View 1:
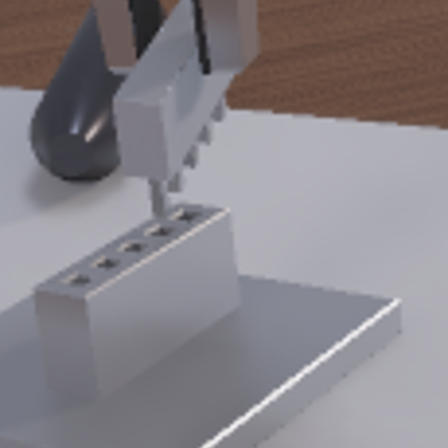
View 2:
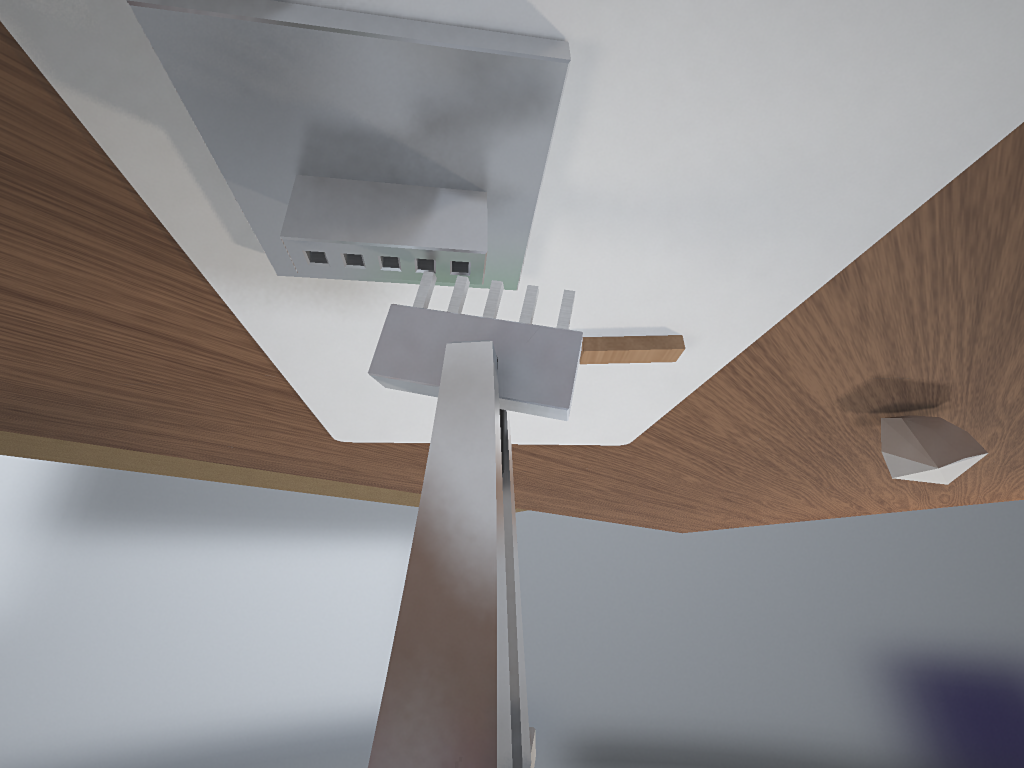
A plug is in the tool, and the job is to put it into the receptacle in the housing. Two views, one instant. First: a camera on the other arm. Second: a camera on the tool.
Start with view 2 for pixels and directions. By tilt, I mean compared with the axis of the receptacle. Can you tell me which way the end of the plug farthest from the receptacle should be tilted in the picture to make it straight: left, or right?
Right
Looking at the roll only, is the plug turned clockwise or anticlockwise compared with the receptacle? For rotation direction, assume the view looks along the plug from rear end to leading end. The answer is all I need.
anticlockwise
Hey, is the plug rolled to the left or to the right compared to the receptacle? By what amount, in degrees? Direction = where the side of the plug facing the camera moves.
left, 13 degrees
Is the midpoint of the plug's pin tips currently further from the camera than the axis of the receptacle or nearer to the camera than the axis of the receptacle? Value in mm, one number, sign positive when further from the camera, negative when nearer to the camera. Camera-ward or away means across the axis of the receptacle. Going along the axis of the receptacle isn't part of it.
-4.8
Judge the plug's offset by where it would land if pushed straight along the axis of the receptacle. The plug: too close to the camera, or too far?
Too close
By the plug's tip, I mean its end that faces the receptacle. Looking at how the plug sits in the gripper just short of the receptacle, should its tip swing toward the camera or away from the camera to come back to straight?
Its tip should swing 10° away from the camera.
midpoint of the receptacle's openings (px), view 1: [134, 246]
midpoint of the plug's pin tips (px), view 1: [191, 164]
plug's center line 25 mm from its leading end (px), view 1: [177, 49]
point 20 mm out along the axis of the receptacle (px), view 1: [121, 138]
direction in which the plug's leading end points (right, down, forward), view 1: [0.15, 0.85, 0.50]
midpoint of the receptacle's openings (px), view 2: [389, 263]
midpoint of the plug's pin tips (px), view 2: [498, 283]
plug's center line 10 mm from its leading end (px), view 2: [487, 323]
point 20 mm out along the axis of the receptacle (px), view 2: [380, 339]
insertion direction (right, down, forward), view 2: [-0.03, -0.91, 0.42]
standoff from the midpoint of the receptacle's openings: 6.6 mm
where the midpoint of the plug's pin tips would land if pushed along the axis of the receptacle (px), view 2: [497, 260]
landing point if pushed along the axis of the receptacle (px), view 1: [195, 197]
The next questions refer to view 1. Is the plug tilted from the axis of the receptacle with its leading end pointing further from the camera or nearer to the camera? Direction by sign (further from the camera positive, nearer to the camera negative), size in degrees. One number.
16
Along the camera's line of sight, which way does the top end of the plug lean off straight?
Toward the camera
